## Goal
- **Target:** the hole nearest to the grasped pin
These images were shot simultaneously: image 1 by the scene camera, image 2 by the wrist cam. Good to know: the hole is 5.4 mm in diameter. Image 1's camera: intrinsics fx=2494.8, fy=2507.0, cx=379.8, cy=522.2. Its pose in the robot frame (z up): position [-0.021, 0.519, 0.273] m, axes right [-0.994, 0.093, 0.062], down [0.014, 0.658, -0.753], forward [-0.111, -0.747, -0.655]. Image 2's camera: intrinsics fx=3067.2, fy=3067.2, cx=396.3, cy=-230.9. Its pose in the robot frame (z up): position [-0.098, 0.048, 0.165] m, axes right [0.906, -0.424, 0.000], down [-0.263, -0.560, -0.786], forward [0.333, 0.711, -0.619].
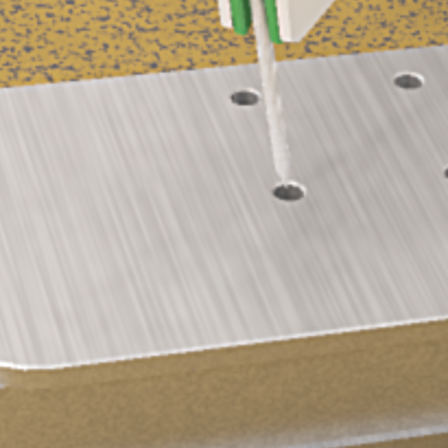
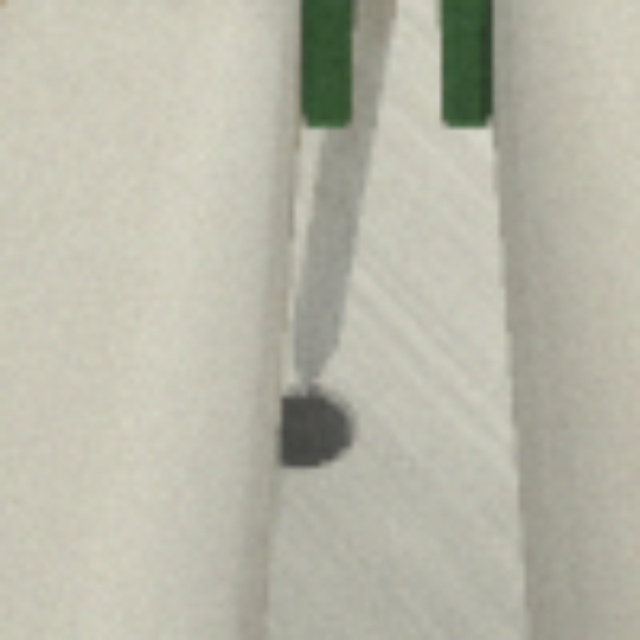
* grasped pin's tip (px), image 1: [286, 187]
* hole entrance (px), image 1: [288, 191]
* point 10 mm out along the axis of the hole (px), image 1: [291, 142]
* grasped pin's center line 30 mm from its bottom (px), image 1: [264, 39]
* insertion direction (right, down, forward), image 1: [-0.06, 0.75, 0.66]
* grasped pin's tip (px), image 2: [304, 394]
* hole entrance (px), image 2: [303, 425]
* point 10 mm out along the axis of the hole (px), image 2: [299, 305]
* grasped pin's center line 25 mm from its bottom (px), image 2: [363, 48]
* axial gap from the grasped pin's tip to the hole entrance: 1.4 mm
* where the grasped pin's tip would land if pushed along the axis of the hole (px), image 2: [305, 409]
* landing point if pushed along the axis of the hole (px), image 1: [285, 194]

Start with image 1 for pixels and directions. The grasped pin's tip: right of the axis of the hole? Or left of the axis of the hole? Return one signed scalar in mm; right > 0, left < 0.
-0.5

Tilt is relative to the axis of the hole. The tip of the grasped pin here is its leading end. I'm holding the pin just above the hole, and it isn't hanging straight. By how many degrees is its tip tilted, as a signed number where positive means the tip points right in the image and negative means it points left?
9.1°

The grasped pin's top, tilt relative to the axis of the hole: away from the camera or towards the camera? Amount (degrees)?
towards, 1.9°

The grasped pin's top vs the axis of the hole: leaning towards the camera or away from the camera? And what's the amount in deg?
towards, 1.9°

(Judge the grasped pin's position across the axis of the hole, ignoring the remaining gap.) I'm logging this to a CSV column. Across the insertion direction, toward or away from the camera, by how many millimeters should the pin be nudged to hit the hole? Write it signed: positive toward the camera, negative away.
-1.0

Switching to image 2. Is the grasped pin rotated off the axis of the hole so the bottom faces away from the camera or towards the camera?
towards

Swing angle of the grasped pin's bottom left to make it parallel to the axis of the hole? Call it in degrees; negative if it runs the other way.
-8.1

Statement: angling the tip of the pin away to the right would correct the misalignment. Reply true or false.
true
